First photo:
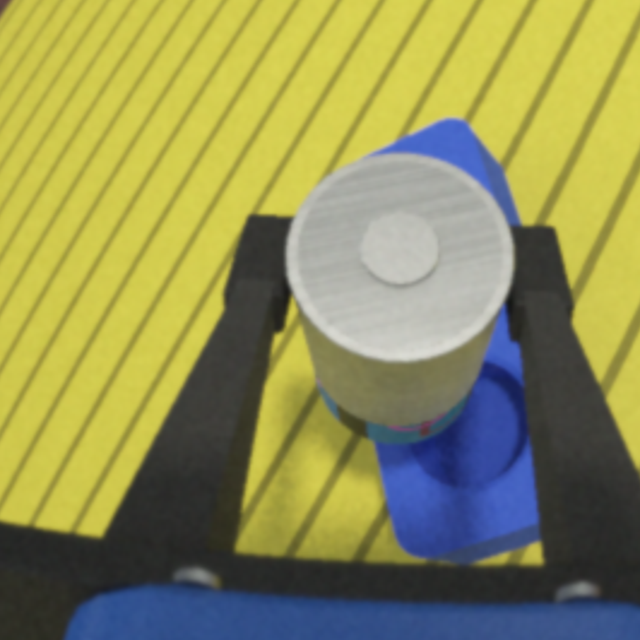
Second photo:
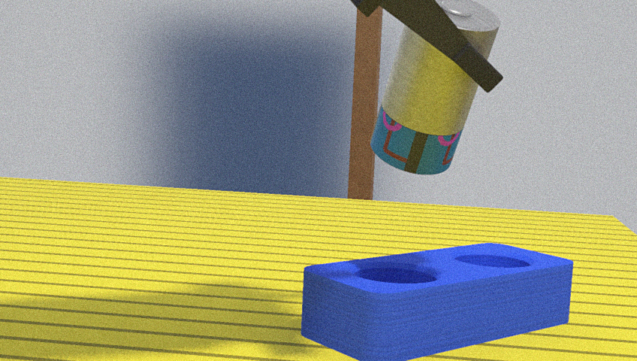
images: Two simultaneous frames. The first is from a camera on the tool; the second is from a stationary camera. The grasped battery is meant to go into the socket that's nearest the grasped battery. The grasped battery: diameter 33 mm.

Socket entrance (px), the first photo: (464, 421)
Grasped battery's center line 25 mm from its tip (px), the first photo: (397, 329)
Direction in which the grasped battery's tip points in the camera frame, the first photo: [-0.04, 0.53, 0.85]
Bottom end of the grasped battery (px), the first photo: (395, 366)
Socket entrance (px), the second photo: (395, 272)
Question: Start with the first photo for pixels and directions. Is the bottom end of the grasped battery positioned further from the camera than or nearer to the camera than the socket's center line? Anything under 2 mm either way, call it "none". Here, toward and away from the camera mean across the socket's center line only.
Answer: Nearer
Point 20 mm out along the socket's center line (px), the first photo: (432, 404)
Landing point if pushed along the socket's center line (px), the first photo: (483, 416)
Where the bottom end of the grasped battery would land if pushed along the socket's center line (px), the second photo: (403, 275)
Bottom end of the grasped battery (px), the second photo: (410, 152)
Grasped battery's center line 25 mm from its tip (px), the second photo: (428, 97)
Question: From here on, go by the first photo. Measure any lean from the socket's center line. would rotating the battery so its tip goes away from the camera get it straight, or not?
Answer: no
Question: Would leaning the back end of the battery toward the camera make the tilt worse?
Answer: Yes
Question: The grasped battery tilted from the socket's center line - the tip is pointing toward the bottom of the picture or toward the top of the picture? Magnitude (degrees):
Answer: 13.5° down
